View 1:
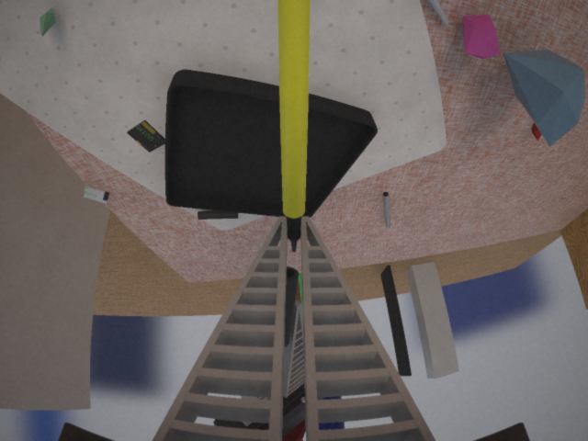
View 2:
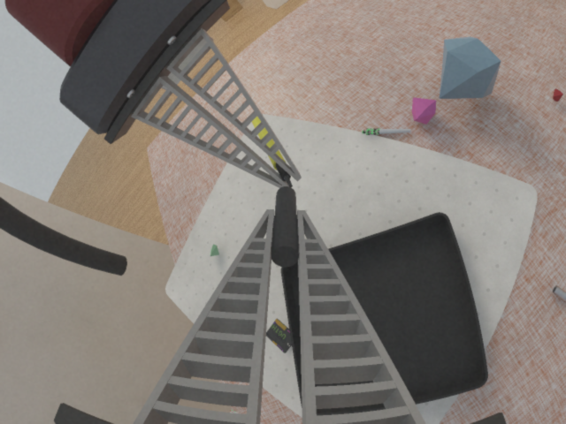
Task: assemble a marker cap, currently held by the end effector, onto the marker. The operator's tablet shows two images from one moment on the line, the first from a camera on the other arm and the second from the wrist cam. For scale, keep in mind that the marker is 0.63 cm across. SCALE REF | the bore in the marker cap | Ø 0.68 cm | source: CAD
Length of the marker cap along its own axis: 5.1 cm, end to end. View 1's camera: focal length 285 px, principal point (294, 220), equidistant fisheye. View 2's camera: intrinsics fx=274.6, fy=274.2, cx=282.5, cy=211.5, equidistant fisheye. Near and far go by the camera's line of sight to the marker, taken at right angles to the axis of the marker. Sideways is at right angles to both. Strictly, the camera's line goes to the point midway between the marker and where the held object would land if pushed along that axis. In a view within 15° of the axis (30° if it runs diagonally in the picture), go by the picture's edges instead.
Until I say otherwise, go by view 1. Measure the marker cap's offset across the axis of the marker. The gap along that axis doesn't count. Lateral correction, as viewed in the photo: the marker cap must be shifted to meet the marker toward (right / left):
Right

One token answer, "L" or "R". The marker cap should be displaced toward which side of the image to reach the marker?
R

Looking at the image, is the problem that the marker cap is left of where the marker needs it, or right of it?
It's left of it.

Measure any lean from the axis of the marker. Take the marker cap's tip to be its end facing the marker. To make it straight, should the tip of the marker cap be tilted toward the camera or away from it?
The tip should be tilted 18° toward the camera.

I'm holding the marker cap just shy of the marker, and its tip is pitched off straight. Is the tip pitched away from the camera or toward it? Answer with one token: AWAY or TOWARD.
AWAY

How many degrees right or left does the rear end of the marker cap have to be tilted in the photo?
6° right.

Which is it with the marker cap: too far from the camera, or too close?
Too close to the camera, 5.4 mm.
